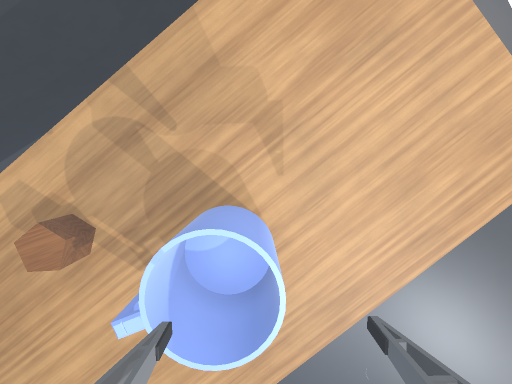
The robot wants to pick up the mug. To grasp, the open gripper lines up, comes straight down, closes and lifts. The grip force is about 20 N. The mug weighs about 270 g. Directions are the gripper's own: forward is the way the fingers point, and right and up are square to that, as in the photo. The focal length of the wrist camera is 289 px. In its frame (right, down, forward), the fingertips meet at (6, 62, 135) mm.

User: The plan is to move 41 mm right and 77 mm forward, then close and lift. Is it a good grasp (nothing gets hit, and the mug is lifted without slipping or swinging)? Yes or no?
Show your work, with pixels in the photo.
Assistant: Open fingertips: (258, 267) and (382, 264)
Their height above the table: 60 mm
Way in: clear.
The fingers overlap it by 41 mm from their tips.
Width at the pads: 3 mm
Once gripped, the pads press on it head-on.
Weight: about 270 g
Center of mass: (216, 270), 48 mm horizontally from the middle of where it's gripped
The pads can hold that.
Answer: Yes
